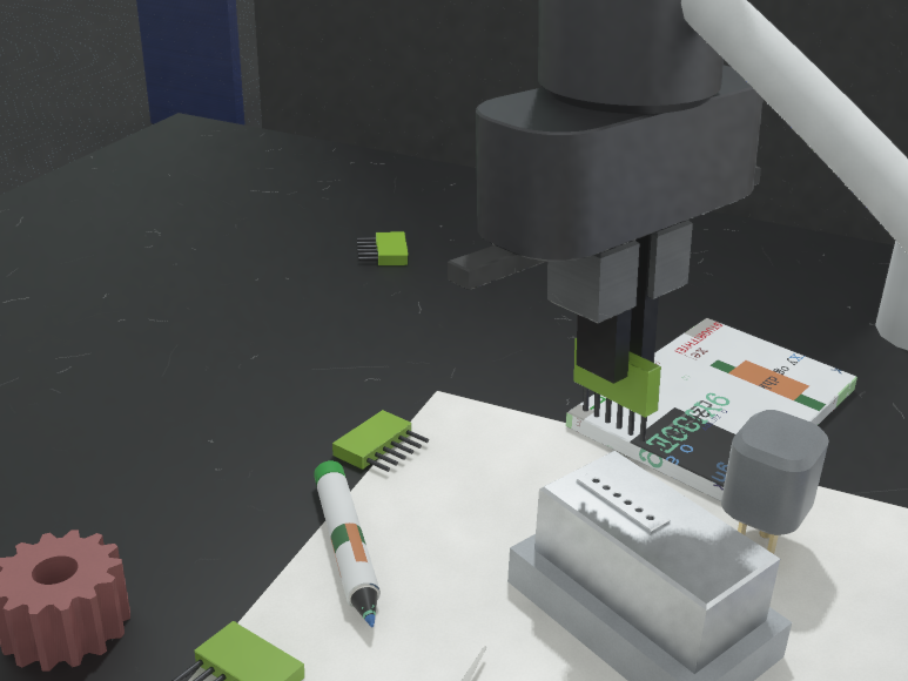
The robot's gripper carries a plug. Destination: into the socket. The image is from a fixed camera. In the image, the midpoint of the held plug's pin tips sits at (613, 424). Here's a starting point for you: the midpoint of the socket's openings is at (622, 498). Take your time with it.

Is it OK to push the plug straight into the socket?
No. Tilt the plug's rear end 3 degrees to the right, pivoting on its bottom. Shift the plug 5.9 mm to the right and 4.4 mm nearer to the camera. Then slide it straight in.
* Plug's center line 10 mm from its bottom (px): (614, 398)
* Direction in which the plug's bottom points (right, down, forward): [-0.03, 0.89, 0.46]
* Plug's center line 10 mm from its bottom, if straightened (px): (616, 399)
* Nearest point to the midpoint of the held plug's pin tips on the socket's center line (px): (630, 434)
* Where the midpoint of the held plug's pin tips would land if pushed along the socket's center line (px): (606, 488)
